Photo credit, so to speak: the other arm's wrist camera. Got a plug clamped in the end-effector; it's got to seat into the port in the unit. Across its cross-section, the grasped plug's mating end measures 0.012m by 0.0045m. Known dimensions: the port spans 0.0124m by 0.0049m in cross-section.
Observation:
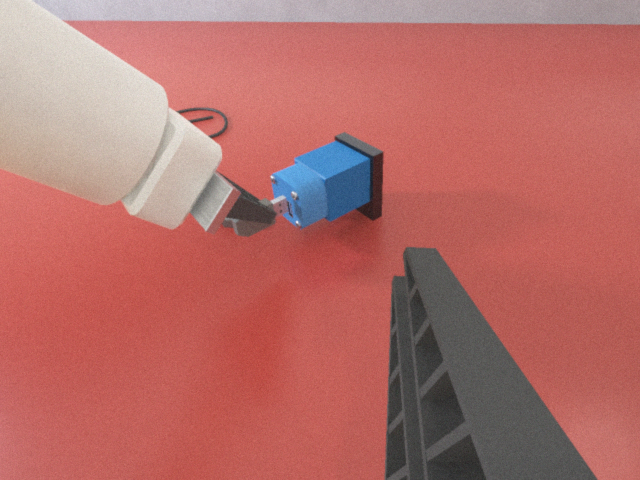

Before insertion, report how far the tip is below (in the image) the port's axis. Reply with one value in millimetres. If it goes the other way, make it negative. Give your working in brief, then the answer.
Tip at [285, 203], port at [289, 209]
Gap along the axis ≈ 4.7 mm
Pushed straight in, it lands at [291, 200]
Its miss has a component of 7.1 px up in the image
Scale that way ≈ 1.43 px/mm
Offset = 7.1 / 1.43 = 5.0 mm
Answer: -5.0
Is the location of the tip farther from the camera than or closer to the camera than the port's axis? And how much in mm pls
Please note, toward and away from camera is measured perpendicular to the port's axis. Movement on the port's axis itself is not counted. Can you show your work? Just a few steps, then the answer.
Tip at [285, 203], port at [289, 209]
Gap along the axis ≈ 4.7 mm
Pushed straight in, it lands at [291, 200]
Its miss has a component of 4.8 px closer to the camera
Scale that way ≈ 0.55 px/mm
Offset = 4.8 / 0.55 = 8.7 mm
Answer: closer, 8.7 mm
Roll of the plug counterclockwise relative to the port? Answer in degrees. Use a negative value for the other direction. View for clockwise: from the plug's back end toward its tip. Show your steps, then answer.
Across its tip, its midline runs from [284, 196] to [286, 210]
Matched to the port, that would run from [284, 196] to [286, 210]
So it's rolled about 0°
Answer: 0
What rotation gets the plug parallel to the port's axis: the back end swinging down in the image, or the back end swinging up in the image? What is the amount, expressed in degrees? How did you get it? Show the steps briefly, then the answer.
Tip at [285, 203]
30 mm back along its center line: [248, 221]
If it were straight, that would be at [247, 221]
The difference has a component of 0.5 px down in the image
At about 1.54 px/mm, that's 0.5 / 1.54 = 0.3 mm
Its back end leans asin(0.3 / 30) = 1° that way, so its tip points up in the image
Answer: up, 1°
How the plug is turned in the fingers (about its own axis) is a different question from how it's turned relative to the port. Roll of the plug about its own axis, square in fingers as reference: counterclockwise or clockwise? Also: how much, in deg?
0°
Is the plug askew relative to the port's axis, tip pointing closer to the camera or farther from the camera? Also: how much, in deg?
farther, 3°
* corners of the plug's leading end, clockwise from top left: [282, 194], [286, 197], [288, 212], [284, 209]
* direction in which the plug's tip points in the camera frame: [0.78, -0.44, 0.45]
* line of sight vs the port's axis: 67°
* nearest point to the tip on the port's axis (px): [284, 212]
